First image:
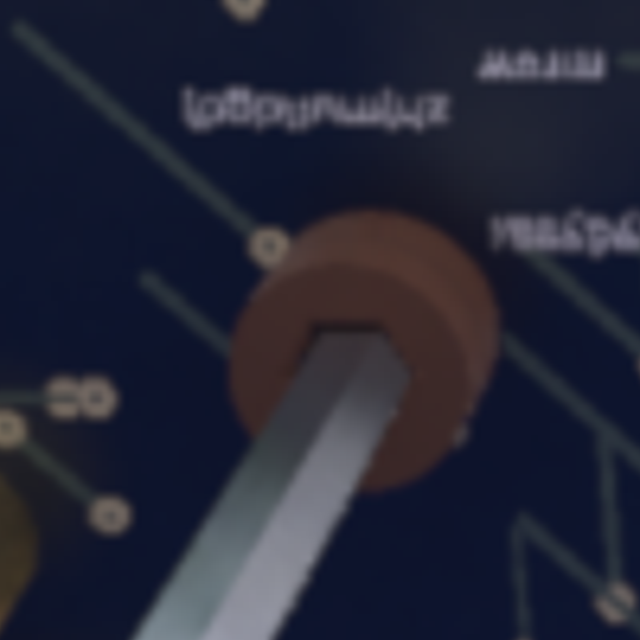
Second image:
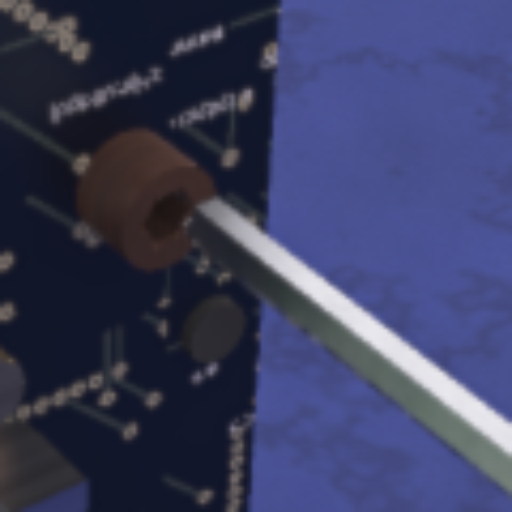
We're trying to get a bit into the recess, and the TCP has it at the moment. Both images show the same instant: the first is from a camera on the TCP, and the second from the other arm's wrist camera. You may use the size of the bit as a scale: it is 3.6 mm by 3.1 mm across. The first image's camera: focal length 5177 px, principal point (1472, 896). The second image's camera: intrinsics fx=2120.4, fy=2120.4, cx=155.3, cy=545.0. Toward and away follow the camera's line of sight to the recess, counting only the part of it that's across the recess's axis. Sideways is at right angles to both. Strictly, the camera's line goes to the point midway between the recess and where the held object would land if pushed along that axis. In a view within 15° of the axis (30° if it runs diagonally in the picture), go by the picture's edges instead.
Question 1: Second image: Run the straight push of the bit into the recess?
No. Shift the bit 1 mm down in the image. Then push it straight in.

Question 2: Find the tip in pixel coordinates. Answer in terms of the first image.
(357, 375)

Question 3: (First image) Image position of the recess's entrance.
(349, 377)

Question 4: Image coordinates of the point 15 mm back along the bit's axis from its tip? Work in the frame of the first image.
(258, 547)

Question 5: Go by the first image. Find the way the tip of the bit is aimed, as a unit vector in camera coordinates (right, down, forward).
[0.00, -0.43, 0.90]

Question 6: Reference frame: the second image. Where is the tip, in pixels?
(203, 220)

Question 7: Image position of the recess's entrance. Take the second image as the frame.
(169, 218)

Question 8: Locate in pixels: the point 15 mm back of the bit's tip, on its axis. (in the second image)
(348, 334)

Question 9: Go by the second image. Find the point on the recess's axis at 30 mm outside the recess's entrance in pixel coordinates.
(470, 458)

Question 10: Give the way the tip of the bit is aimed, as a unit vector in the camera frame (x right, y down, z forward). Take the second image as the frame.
[-0.59, -0.56, 0.58]

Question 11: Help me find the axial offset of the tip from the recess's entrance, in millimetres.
3

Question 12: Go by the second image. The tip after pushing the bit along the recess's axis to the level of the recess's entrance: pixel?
(179, 201)

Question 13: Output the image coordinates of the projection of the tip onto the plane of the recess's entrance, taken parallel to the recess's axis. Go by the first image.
(372, 348)
